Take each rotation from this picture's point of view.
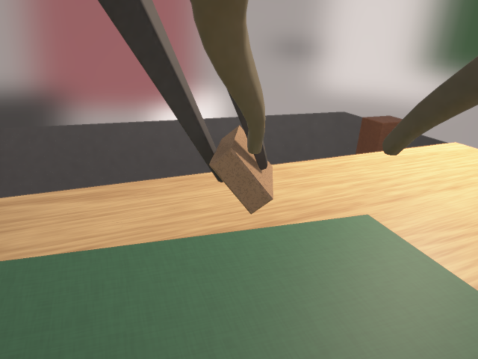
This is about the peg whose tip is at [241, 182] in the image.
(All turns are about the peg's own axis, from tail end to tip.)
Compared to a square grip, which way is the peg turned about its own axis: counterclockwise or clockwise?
Counterclockwise
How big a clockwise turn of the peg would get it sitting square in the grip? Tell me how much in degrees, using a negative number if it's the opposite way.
17.9
